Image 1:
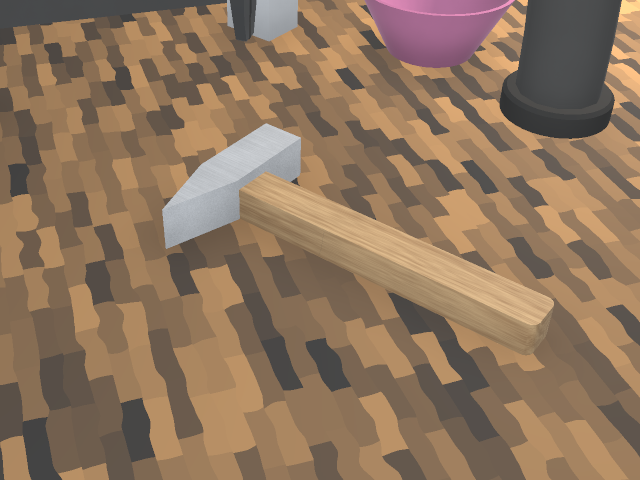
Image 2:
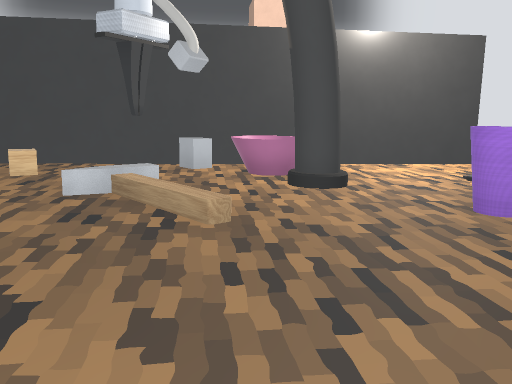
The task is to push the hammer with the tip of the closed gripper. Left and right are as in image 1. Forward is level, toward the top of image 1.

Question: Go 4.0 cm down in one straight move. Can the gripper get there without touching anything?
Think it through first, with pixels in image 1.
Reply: Path of the gripper's tip: [244, 37] to [245, 91]
Height above the table: 9.8 cm to 5.8 cm
Nothing is in the way.
Answer: Yes
